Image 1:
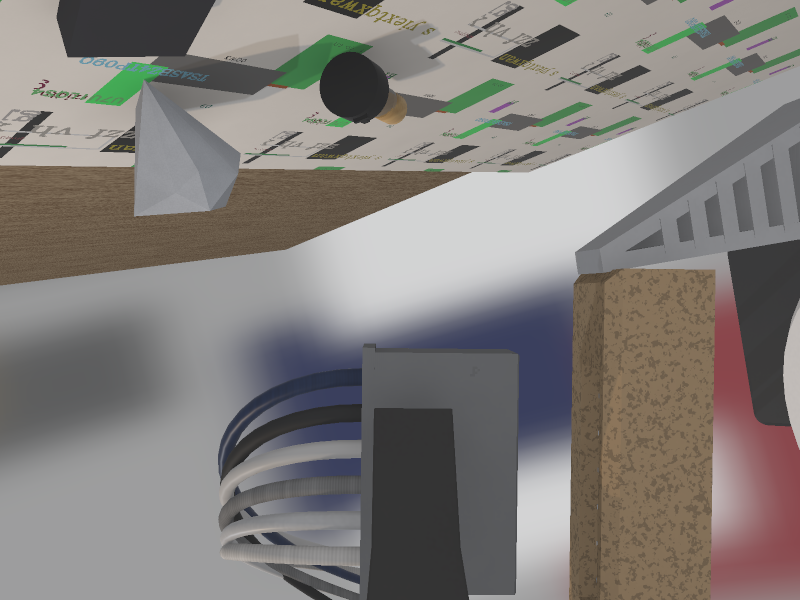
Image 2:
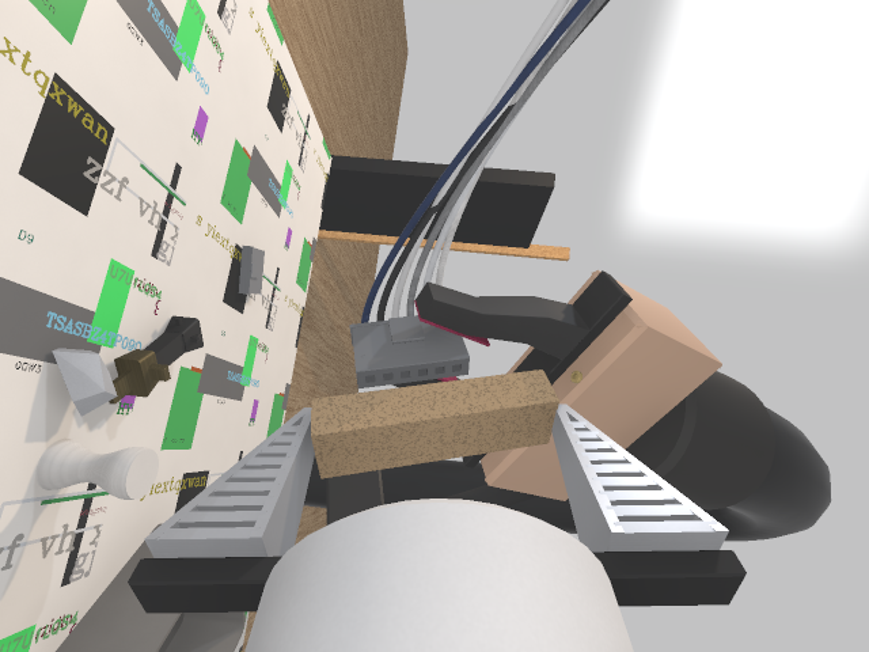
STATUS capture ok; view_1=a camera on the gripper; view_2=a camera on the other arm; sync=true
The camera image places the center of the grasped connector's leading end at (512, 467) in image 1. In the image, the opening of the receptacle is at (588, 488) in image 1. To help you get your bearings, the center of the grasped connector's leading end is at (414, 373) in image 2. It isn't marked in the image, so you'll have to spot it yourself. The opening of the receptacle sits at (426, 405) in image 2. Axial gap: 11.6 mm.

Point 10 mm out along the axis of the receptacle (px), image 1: (527, 488)
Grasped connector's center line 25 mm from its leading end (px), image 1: (363, 466)
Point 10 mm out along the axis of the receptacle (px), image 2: (421, 384)
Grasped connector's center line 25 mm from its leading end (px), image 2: (404, 328)
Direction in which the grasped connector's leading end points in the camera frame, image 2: [0.19, 0.62, -0.77]
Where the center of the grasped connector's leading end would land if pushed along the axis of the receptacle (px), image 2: (419, 398)
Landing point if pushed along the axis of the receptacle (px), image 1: (581, 467)
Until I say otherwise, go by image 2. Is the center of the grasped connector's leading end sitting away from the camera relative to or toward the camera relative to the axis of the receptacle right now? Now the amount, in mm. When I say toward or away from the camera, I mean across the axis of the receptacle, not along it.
Toward, 4.2 mm
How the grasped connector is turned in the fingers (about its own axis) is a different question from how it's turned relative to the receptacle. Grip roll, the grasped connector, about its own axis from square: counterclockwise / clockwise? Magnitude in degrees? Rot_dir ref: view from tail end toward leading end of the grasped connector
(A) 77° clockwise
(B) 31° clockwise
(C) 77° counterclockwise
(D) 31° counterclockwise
B
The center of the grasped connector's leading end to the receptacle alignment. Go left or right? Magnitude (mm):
Right, 1.7 mm
